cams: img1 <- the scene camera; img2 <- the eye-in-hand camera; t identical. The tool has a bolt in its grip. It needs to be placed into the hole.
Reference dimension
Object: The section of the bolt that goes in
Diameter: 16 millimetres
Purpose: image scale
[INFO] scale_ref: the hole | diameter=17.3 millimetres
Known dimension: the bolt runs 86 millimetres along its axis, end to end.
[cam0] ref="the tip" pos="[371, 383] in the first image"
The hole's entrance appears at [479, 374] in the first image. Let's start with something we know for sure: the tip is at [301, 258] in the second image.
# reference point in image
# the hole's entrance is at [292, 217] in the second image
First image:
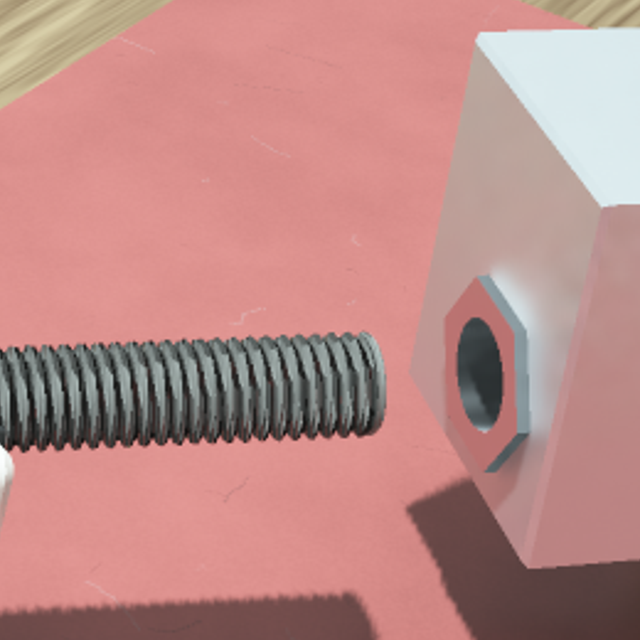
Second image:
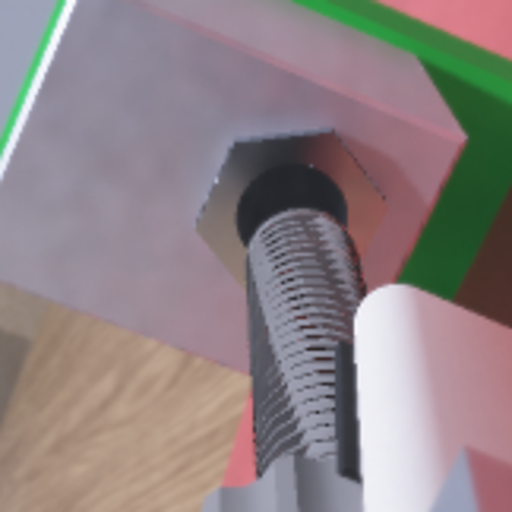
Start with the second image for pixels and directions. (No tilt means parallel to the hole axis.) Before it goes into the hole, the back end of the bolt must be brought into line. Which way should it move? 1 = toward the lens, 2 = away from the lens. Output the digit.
1
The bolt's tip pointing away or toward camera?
toward
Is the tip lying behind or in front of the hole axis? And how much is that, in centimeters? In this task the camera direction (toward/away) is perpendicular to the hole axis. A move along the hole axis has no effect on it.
0.07 cm in front
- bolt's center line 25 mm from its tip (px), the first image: [210, 390]
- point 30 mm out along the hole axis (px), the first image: [294, 386]
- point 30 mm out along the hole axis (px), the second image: [305, 298]
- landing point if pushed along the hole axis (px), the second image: [293, 213]
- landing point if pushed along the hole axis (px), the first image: [481, 376]
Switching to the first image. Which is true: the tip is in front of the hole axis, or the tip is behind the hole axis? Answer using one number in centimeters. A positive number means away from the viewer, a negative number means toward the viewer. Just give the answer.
-0.07
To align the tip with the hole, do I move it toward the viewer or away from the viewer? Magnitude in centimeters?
0.07 cm away
